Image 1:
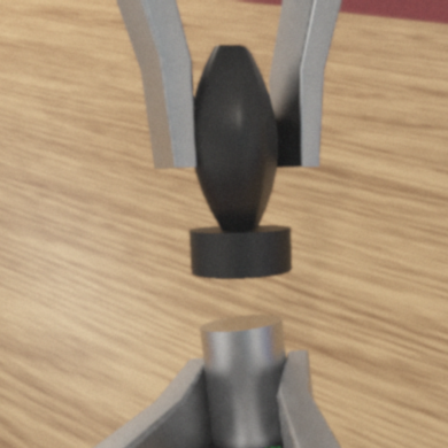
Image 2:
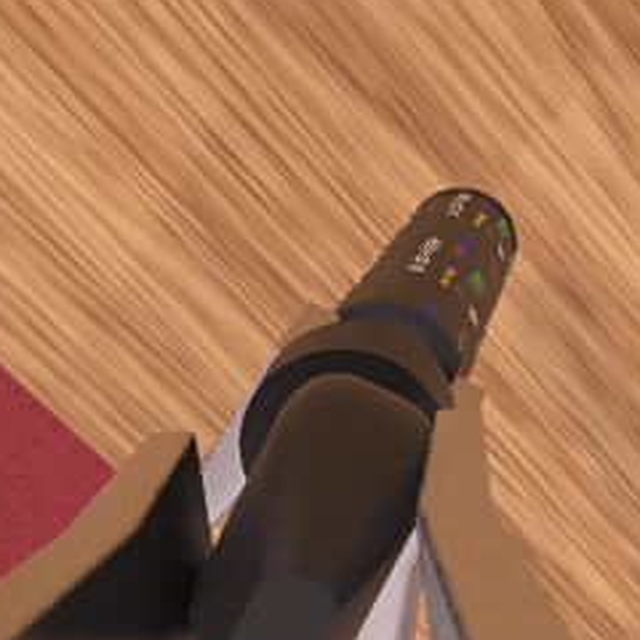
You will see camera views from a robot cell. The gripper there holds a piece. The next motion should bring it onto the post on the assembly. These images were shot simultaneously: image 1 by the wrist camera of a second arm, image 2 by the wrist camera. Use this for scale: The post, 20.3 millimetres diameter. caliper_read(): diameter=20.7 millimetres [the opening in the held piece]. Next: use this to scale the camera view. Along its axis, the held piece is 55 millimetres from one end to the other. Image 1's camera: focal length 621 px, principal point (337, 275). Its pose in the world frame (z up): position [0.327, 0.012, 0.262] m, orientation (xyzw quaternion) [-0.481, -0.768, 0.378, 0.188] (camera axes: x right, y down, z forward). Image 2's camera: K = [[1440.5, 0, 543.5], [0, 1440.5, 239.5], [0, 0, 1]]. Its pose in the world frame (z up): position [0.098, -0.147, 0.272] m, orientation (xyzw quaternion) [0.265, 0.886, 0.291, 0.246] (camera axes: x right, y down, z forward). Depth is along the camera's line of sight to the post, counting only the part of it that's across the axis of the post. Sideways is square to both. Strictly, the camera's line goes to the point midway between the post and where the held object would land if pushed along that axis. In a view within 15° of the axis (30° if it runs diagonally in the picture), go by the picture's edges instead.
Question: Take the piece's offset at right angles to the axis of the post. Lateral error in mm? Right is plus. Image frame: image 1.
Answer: 2 mm

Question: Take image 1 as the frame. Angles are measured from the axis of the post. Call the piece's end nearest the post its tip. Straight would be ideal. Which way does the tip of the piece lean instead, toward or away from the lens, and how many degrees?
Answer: Away from the lens, 3°

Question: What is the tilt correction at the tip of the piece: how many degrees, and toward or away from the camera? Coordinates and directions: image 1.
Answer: 3° toward the camera

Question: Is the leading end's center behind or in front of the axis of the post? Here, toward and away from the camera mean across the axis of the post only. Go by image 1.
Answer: Behind

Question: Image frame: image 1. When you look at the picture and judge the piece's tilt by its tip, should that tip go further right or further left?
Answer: The tip should go further right.

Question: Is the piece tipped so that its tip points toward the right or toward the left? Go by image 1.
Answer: Its tip points toward the left.
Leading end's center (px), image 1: (242, 271)
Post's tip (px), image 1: (241, 322)
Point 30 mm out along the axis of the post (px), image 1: (228, 201)
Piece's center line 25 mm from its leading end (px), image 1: (238, 173)
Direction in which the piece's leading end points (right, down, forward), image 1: [0.01, 0.99, 0.16]
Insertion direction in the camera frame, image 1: [0.09, 0.99, 0.12]
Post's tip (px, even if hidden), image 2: (347, 438)
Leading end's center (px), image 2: (356, 415)
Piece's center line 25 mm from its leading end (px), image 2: (327, 498)
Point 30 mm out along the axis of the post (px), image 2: (298, 522)
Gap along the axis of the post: 12 mm
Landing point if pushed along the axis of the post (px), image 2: (372, 387)
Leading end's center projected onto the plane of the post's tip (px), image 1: (247, 316)

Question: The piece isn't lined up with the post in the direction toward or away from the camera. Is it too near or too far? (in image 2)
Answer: Too near

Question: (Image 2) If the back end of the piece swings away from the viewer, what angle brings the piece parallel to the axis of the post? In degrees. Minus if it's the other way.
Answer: -2
